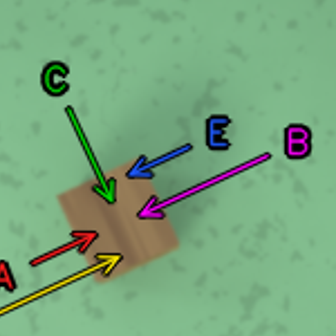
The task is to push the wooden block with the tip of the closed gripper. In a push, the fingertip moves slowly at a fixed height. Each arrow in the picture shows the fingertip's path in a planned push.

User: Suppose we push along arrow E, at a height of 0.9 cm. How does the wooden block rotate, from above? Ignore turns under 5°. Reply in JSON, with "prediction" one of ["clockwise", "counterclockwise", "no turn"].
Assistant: {"prediction": "counterclockwise"}
